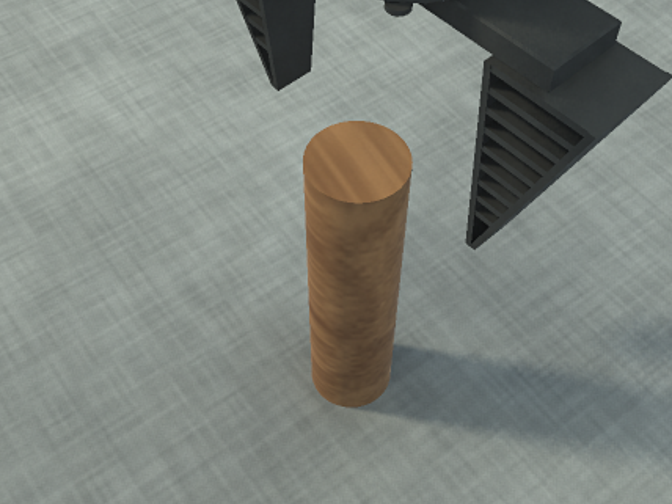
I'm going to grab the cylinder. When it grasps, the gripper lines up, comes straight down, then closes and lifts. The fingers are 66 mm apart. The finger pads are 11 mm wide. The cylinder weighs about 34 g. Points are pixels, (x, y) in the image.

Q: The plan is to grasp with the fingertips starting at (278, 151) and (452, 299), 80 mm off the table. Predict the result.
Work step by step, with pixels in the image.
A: Way in: clear.
The fingers overlap it by 25 mm from their tips.
Width at the pads: 25 mm
Once gripped, the pads press on it head-on.
Weight: about 34 g
Center of mass: (353, 283), 1 mm horizontally from the middle of where it's gripped
The pads can hold that.
Answer: It's held firmly, and lifts cleanly.
